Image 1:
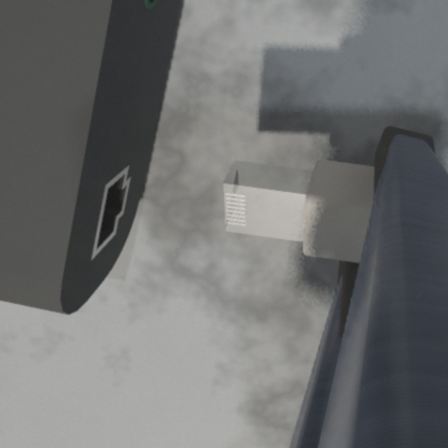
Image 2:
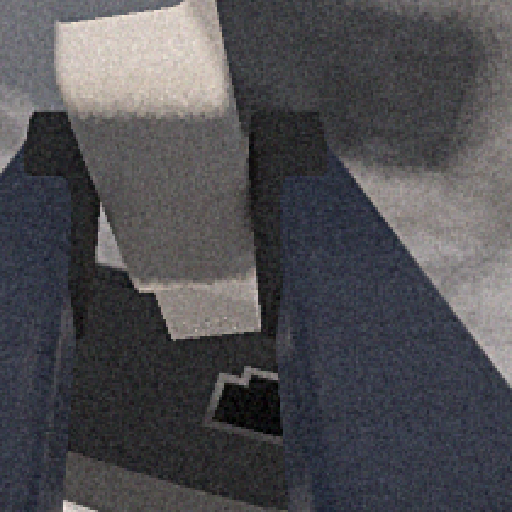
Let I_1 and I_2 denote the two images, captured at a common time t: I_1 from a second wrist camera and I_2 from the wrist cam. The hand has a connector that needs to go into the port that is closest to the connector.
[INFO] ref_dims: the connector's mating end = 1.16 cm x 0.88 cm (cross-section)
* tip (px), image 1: (229, 195)
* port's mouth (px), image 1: (110, 211)
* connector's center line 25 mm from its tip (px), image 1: (363, 213)
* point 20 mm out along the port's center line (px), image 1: (220, 236)
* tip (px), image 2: (215, 315)
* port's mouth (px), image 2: (258, 410)
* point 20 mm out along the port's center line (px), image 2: (267, 337)
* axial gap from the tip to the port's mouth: 20 mm
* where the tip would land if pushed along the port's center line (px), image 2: (213, 387)
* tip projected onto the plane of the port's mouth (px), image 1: (122, 169)
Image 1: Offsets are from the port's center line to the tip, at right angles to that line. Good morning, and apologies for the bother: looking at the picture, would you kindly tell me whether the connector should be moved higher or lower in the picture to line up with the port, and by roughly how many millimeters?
Lower, by 7 mm
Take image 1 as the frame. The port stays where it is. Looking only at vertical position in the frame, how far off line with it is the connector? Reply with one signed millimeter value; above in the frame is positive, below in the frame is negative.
+7 mm
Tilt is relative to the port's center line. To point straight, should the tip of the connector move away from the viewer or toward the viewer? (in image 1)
toward
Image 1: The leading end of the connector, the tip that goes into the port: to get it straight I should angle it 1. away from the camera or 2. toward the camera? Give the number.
2
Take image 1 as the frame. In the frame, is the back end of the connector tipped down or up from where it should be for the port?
up
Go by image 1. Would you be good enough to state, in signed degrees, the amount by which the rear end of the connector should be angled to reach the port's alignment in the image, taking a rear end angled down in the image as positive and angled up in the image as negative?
+5.3°
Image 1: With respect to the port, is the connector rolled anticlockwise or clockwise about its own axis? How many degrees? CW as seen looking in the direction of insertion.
anticlockwise, 18.7°
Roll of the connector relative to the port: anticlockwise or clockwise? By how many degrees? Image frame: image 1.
anticlockwise, 18.7°
